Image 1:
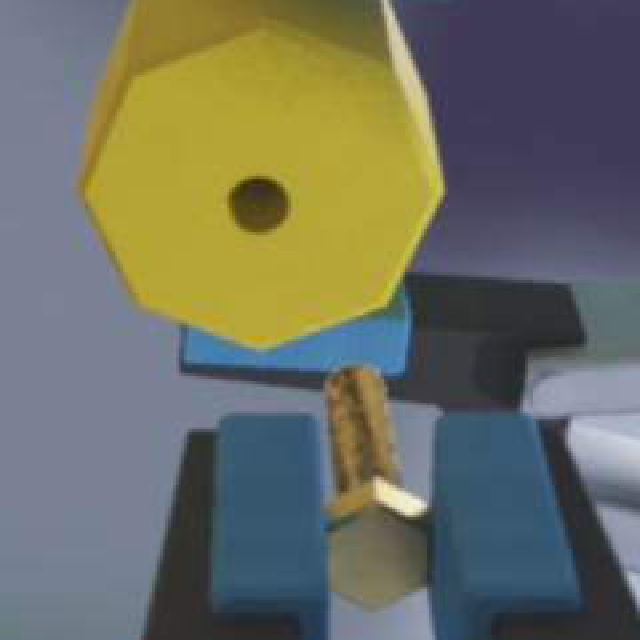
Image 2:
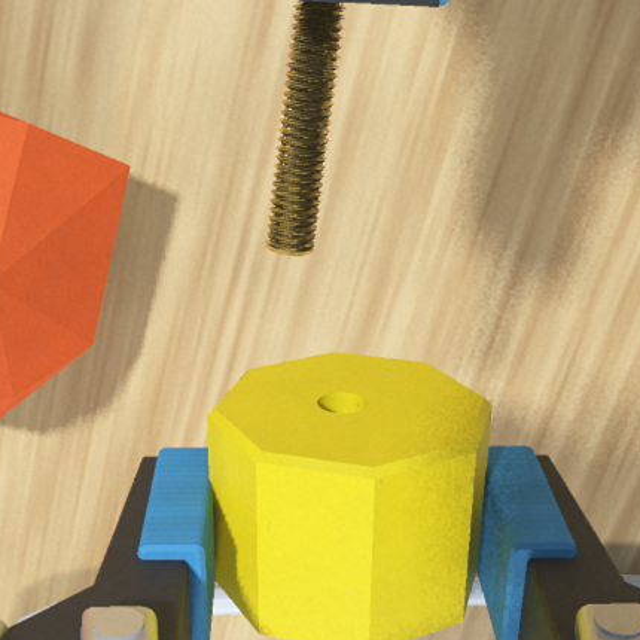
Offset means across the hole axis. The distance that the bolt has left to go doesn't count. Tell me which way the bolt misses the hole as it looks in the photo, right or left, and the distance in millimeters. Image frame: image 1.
Right, 8 millimeters
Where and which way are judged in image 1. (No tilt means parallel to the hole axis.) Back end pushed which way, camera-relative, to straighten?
Away from the camera.
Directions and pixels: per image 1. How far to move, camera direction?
7 mm toward the camera.
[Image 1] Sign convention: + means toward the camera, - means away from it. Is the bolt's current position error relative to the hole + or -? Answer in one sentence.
The error is -.
